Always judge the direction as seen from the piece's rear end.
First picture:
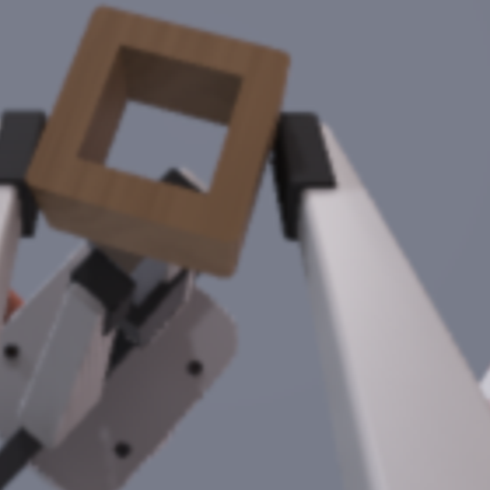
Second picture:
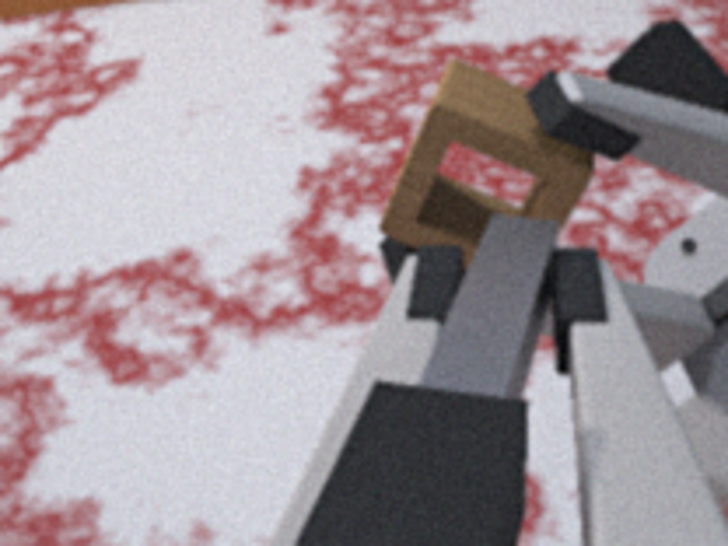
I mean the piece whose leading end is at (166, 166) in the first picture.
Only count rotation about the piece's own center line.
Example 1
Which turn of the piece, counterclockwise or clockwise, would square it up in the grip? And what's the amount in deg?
17° counterclockwise
